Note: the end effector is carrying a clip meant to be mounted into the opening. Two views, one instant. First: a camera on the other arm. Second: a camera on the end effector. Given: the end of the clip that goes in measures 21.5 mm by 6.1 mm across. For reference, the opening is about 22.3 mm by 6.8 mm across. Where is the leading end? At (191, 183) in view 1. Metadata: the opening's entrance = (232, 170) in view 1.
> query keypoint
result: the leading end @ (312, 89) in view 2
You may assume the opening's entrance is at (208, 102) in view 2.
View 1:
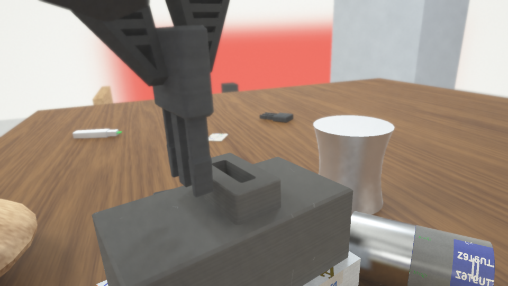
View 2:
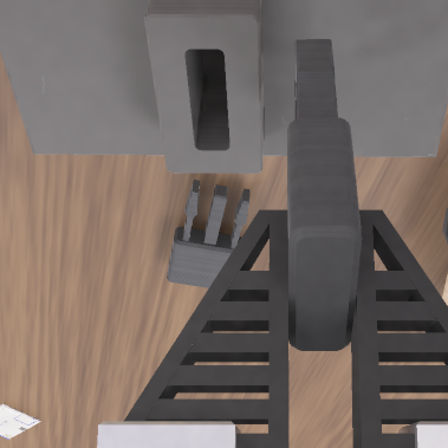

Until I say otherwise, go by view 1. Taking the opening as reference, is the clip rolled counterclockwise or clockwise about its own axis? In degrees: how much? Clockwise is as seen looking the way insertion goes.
1° counterclockwise
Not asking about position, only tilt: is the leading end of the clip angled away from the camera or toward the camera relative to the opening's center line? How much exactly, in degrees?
1° away
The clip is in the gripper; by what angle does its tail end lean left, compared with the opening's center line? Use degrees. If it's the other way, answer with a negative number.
0
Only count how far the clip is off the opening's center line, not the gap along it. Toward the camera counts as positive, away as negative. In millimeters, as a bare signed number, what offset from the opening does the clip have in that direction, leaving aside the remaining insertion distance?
12.6
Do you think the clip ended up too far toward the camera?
Yes
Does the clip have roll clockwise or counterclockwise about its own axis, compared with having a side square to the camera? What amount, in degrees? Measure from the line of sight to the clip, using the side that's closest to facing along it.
22° counterclockwise
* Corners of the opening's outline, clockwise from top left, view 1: (210, 163), (225, 159), (257, 177), (241, 183)
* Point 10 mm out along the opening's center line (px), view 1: (230, 145)
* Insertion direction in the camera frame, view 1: [0.04, 0.95, 0.32]
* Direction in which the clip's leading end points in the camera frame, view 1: [0.04, 0.94, 0.34]
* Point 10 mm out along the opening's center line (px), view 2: (204, 138)
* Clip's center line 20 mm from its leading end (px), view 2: (315, 163)
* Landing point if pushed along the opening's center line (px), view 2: (311, 80)
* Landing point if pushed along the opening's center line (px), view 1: (192, 189)
